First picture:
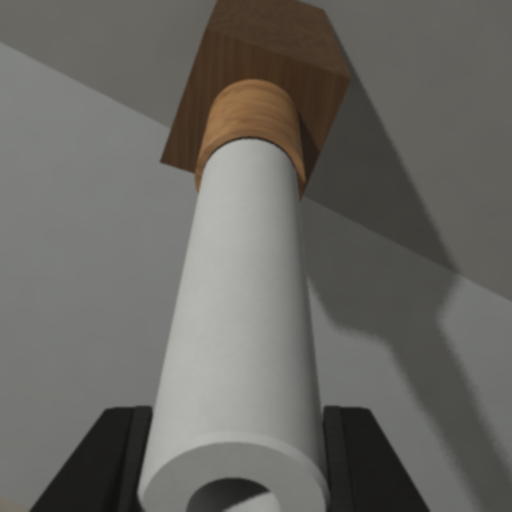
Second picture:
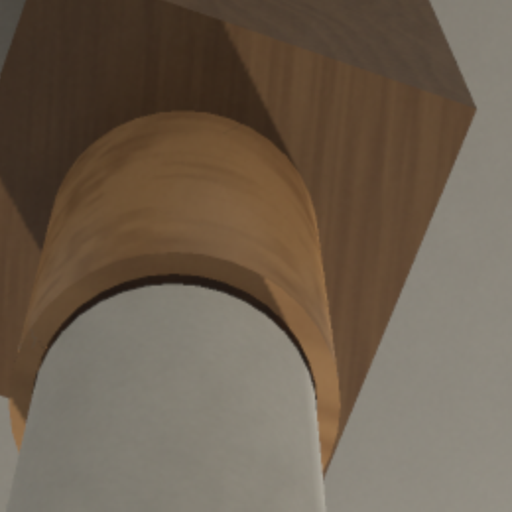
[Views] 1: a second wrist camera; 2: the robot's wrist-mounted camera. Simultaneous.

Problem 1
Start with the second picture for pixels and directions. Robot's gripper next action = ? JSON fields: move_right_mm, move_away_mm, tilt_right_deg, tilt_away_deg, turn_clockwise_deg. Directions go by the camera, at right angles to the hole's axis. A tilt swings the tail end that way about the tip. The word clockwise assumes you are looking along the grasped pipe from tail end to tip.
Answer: {"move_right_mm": 0.0, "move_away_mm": -0.1, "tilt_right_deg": 0, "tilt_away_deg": 0, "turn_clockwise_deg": 0}
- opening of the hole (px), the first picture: (249, 179)
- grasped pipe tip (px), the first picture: (249, 182)
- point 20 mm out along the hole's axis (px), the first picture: (246, 230)
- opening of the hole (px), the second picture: (174, 406)
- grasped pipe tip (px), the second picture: (174, 416)
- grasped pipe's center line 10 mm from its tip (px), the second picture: (169, 485)
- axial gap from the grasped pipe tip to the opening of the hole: 1 mm
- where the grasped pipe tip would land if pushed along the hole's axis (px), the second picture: (174, 407)
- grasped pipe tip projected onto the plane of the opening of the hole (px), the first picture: (249, 179)
